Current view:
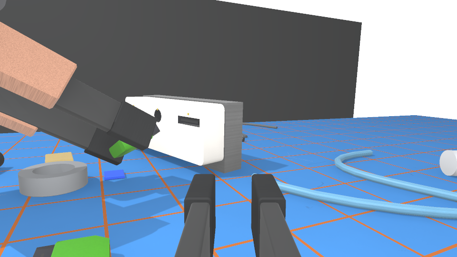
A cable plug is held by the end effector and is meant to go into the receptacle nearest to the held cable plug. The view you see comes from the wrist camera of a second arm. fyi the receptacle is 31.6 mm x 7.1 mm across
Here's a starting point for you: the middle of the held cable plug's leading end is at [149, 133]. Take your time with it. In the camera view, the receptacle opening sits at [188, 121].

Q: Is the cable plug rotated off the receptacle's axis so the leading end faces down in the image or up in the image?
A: up

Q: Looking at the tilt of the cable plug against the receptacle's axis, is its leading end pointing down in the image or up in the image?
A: up

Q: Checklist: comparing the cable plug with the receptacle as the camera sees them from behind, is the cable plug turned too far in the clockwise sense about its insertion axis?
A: No

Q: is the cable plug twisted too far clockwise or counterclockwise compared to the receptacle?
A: counterclockwise

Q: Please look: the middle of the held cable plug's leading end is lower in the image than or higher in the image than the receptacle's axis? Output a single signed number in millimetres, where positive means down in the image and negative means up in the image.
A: 6.6

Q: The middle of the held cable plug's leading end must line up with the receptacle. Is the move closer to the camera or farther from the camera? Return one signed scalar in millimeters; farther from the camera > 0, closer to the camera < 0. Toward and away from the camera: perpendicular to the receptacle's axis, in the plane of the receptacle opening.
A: -1.3

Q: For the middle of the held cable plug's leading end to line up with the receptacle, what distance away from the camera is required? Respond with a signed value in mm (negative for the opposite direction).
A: -1.3

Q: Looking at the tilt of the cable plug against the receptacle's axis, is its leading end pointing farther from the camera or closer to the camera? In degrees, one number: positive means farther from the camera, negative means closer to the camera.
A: 1.8
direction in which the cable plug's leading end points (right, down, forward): [0.63, -0.39, 0.68]
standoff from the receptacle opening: 37.8 mm
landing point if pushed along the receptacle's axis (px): [188, 128]
